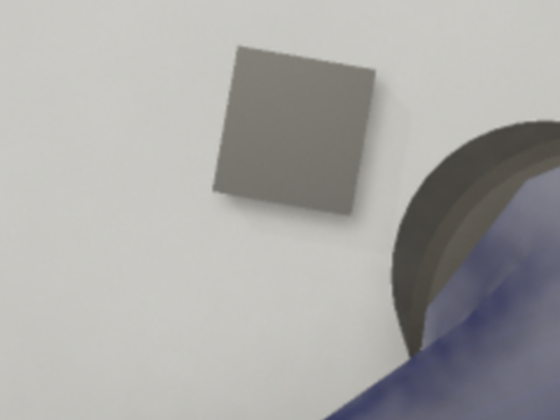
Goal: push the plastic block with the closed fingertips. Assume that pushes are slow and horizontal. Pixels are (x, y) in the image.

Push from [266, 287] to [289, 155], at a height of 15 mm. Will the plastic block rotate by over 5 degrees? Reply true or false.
false

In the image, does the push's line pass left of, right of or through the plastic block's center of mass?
Through it

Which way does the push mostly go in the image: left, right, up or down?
up
